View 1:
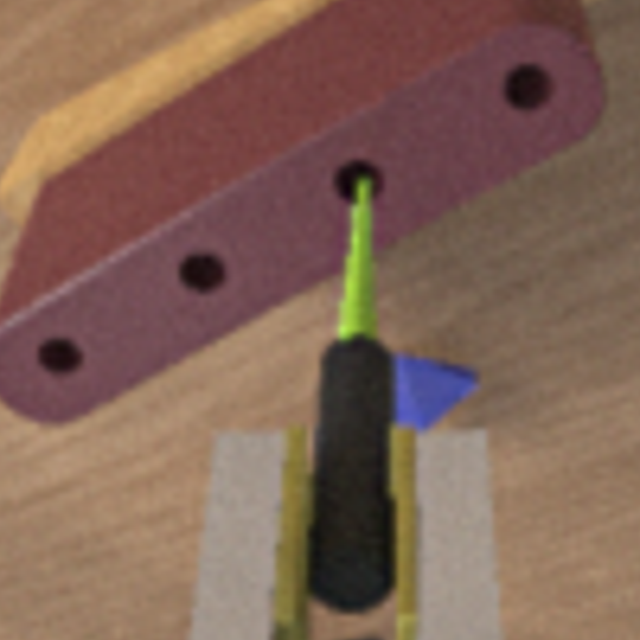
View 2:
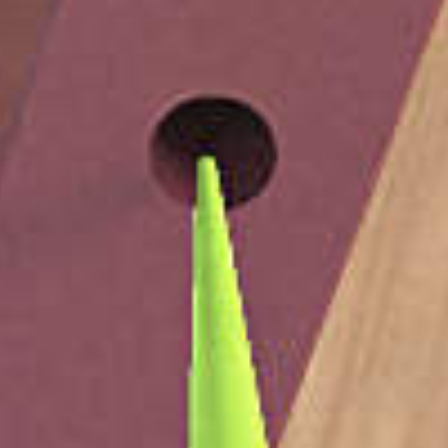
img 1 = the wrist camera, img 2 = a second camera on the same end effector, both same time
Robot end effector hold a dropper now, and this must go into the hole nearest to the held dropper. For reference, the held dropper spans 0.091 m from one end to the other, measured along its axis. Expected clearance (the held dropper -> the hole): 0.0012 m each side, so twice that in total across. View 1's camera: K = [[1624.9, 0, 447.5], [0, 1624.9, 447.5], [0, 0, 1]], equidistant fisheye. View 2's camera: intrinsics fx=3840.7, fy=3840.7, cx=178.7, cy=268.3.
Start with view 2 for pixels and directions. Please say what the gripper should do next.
It's lined up and straight, so slide it straight in.
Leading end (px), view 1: (364, 181)
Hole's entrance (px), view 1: (359, 182)
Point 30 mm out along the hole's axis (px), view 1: (355, 291)
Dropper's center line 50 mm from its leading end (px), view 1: (357, 365)
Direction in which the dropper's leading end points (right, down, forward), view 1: [-0.03, -0.59, 0.80]
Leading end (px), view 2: (206, 165)
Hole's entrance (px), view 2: (212, 154)
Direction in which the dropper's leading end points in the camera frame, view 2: [-0.03, -0.46, 0.89]
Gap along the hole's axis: 0 mm
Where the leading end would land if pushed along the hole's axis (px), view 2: (206, 164)
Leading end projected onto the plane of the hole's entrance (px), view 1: (364, 180)
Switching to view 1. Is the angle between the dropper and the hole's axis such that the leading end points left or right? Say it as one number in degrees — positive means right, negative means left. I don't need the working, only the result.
0
